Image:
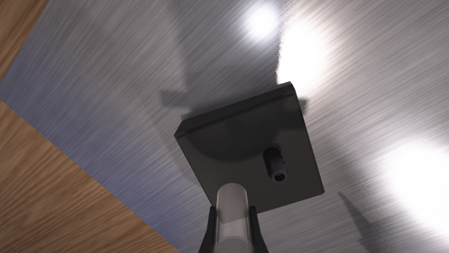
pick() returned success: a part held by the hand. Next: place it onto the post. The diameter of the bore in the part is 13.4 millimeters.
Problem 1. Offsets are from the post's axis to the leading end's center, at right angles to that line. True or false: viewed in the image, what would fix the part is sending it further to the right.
True
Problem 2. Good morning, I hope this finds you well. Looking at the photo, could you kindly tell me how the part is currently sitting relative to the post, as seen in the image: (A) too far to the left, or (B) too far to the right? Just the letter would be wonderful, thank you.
A
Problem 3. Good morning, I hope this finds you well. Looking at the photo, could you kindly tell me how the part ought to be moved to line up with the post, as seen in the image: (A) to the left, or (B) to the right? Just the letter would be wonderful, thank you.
B
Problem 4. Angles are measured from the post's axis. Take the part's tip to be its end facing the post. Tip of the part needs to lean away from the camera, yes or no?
No
